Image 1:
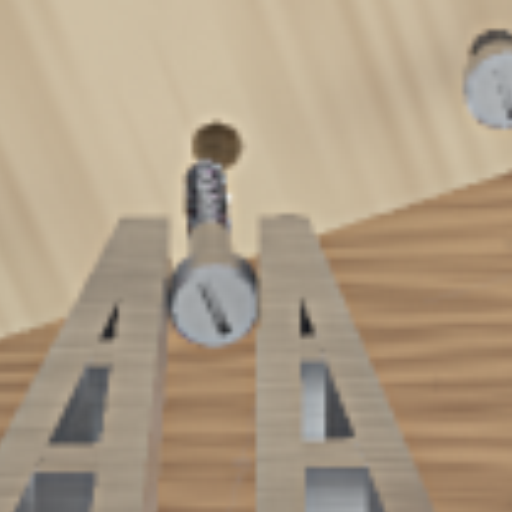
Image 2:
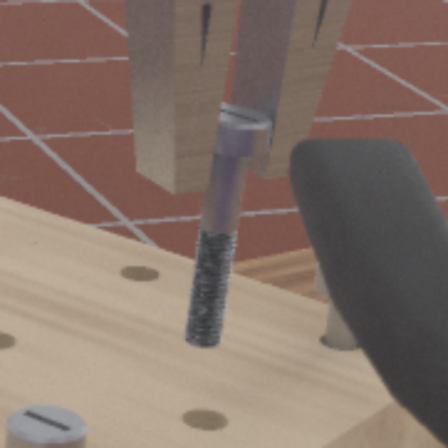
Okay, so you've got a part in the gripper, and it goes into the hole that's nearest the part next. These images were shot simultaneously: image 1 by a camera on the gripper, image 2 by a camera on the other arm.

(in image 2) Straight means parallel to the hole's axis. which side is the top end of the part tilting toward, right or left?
right
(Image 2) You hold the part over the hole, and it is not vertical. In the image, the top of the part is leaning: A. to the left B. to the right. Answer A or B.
B
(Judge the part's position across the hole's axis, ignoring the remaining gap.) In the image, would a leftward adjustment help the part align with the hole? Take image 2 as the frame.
No
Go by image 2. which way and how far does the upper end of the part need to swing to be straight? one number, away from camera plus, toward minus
-2.3°
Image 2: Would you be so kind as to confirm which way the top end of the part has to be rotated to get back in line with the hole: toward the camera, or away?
Toward
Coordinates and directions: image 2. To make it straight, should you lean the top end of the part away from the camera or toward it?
toward
